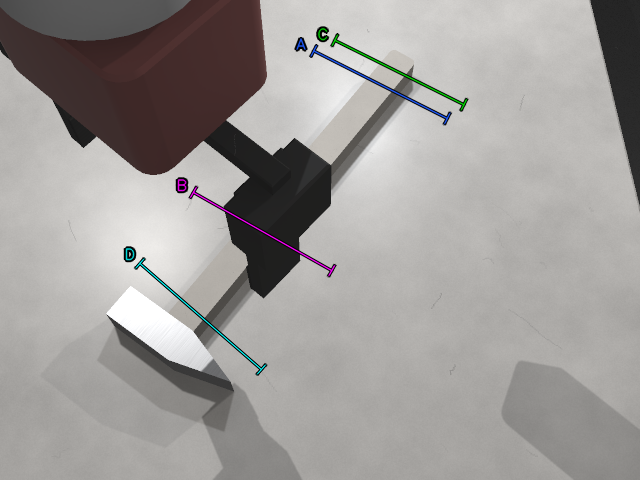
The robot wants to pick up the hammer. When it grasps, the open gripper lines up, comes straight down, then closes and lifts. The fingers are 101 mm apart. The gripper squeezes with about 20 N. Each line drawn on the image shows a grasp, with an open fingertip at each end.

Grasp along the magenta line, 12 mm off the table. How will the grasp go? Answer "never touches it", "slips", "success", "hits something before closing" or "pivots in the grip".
success
